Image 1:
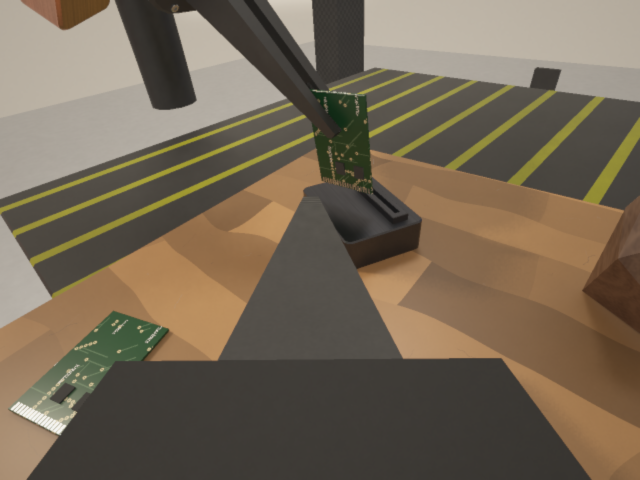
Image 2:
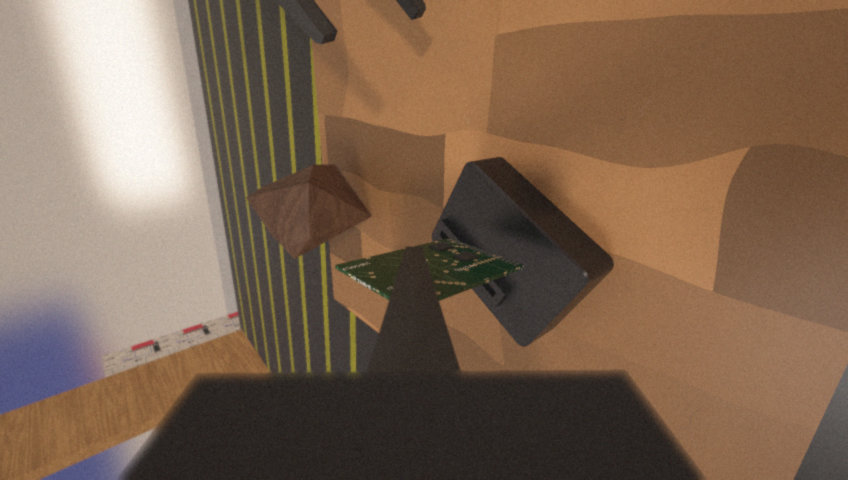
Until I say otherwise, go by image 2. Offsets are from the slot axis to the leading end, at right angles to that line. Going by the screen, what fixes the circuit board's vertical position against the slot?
Bring it lower
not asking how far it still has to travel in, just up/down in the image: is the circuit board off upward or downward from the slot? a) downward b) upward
b
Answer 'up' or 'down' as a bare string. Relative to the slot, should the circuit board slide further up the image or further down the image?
down
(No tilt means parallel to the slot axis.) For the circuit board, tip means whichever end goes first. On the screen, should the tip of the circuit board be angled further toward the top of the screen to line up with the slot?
Yes
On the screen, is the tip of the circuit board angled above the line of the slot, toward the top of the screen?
No
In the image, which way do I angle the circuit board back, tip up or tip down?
Tip up
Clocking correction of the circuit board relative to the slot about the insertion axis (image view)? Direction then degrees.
CW 29 deg
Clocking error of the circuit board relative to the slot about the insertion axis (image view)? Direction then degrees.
CCW 29 deg
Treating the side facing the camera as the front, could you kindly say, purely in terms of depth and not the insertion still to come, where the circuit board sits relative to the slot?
In front of it
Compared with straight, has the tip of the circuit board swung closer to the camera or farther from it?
farther
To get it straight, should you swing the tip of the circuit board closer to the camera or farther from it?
closer
